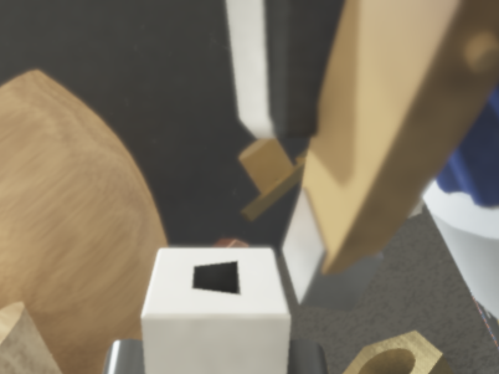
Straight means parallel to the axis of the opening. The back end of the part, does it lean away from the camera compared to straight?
No

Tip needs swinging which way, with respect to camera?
Toward the camera.

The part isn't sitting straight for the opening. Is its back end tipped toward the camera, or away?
Toward

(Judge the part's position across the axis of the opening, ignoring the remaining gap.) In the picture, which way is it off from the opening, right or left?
right

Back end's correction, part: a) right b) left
b

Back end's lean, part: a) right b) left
a

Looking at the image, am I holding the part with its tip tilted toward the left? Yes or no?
Yes

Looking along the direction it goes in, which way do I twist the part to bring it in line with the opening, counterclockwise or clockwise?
Twist it 13° clockwise.

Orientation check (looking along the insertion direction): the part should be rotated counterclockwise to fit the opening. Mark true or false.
False

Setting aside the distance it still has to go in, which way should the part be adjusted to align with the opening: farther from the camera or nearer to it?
Farther

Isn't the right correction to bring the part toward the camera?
No
